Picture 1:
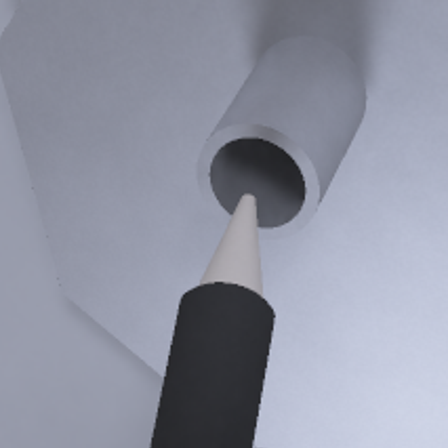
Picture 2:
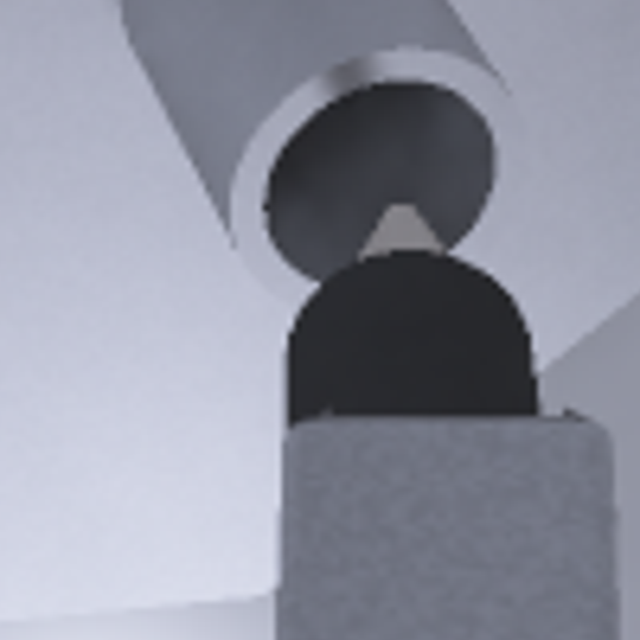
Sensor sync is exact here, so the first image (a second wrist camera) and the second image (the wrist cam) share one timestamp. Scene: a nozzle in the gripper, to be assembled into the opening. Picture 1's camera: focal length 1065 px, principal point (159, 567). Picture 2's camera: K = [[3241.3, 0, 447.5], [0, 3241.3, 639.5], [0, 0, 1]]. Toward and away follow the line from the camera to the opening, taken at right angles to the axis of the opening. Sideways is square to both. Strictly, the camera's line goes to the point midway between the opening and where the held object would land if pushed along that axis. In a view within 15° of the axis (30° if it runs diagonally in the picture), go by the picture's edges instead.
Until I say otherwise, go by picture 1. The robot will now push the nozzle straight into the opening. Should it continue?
Not yet. Swing the nozzle's tail end 16° left and 13° toward the camera, pivoting on its tip. Then slide it straight in.
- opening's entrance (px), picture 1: (257, 184)
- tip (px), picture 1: (248, 198)
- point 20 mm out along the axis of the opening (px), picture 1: (210, 264)
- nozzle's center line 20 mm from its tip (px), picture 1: (226, 315)
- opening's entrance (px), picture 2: (381, 186)
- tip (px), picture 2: (401, 219)
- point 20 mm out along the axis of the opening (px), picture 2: (491, 375)
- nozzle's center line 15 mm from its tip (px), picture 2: (407, 327)
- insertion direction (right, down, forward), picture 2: [-0.33, -0.64, 0.69]
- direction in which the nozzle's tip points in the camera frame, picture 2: [-0.04, -0.53, 0.85]
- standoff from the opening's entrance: 3.8 mm
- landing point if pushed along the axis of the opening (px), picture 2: (381, 185)
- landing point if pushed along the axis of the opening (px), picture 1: (256, 184)
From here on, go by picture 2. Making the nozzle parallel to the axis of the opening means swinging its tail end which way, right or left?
right
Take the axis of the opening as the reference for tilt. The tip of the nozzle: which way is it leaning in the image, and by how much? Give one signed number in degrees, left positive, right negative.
-11°
